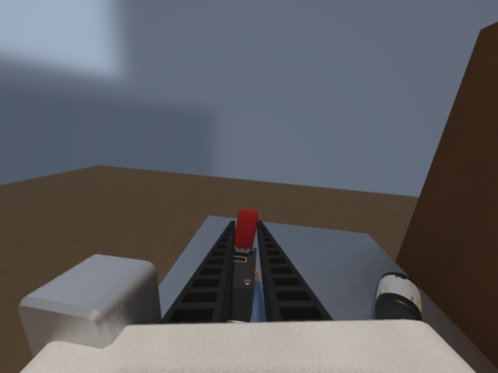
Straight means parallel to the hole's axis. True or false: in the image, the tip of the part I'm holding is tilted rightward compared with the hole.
False
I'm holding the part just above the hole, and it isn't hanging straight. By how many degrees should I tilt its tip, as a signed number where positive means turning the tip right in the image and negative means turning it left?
5°
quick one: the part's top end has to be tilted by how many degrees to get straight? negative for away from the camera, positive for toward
+3°
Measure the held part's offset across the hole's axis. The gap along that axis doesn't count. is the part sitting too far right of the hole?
yes
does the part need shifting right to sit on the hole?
no
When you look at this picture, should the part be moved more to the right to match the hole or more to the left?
left
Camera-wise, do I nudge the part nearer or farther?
nearer
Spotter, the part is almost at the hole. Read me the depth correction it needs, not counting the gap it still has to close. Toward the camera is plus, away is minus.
+3.8 mm
